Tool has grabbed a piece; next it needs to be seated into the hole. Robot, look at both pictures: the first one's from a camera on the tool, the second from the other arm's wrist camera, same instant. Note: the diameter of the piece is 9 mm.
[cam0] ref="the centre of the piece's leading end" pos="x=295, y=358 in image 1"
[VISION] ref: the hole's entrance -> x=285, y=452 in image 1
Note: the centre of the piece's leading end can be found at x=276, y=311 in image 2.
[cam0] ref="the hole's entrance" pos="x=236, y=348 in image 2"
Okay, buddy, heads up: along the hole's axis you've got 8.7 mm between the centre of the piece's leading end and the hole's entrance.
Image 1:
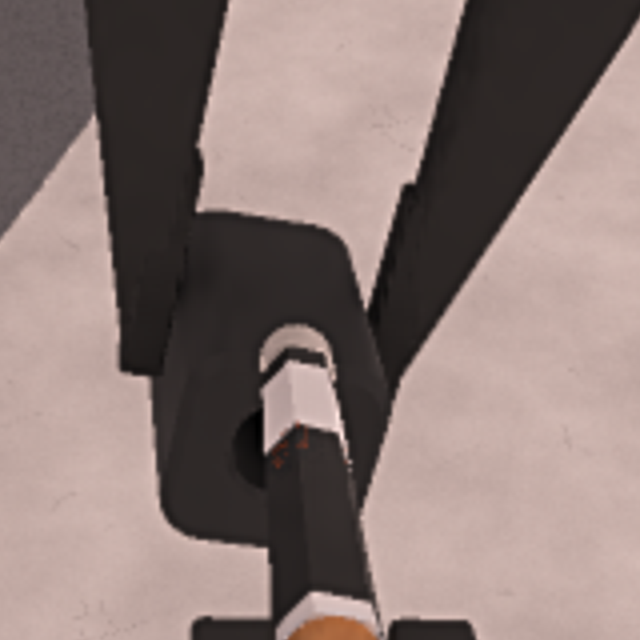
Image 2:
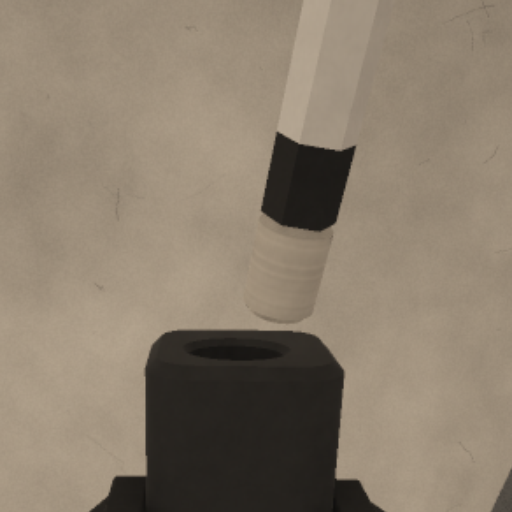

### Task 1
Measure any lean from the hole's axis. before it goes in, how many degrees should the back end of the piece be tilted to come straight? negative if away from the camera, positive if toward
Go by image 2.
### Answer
-15°
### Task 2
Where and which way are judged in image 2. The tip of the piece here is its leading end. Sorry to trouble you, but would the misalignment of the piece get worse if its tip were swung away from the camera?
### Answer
Yes
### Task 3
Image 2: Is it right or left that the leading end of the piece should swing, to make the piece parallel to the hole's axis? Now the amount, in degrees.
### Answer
right, 9°
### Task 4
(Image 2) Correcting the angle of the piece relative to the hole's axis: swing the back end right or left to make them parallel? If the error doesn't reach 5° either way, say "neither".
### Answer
left
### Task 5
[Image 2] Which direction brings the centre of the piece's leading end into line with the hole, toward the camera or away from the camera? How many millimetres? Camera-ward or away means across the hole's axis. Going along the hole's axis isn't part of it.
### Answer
away, 18.8 mm
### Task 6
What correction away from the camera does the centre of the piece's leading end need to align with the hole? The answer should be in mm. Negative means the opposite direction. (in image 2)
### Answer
18.8
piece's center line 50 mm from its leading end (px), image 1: x=308, y=465
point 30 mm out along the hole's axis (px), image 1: x=309, y=581
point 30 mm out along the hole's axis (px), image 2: x=243, y=131
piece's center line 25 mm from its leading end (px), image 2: x=326, y=94
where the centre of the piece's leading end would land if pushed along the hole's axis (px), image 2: x=272, y=378
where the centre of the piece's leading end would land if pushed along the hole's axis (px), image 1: x=288, y=325
